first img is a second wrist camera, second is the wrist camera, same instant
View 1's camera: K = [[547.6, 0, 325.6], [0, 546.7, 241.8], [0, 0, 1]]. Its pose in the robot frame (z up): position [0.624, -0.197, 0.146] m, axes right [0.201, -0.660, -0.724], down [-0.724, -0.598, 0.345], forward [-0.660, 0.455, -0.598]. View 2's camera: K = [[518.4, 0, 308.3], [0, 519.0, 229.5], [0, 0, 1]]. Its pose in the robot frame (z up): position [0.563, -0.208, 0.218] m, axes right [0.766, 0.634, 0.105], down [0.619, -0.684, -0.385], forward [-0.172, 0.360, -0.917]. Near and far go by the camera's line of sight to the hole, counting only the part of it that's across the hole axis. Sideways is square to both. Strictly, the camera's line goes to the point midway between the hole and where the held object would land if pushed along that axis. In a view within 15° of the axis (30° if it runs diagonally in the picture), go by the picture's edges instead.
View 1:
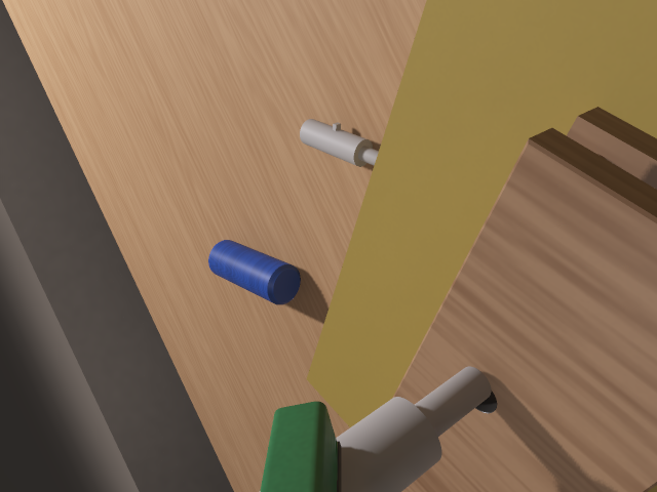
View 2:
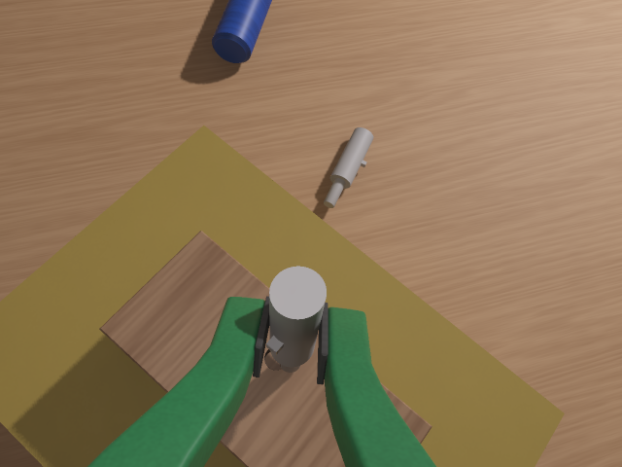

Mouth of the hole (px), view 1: (480, 396)
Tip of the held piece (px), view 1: (477, 381)
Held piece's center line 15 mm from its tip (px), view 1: (407, 434)
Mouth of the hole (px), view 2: (276, 358)
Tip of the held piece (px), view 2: (290, 362)
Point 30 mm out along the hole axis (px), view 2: (283, 334)
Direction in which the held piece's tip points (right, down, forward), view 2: [-0.06, 0.51, 0.86]
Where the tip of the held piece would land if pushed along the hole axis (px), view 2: (289, 362)
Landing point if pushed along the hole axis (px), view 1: (481, 378)
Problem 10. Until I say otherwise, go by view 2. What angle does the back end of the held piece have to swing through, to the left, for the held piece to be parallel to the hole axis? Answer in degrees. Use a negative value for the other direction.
-2
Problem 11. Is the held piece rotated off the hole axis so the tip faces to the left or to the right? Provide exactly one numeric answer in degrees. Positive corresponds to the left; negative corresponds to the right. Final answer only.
-2
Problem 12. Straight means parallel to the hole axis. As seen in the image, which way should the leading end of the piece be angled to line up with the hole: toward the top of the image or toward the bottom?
top
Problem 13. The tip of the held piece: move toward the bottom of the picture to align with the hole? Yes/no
No
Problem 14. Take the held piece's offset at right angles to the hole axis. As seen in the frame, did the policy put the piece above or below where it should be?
Below
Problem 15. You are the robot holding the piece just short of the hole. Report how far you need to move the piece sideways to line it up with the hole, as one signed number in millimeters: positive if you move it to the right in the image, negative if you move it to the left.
-3.5 mm
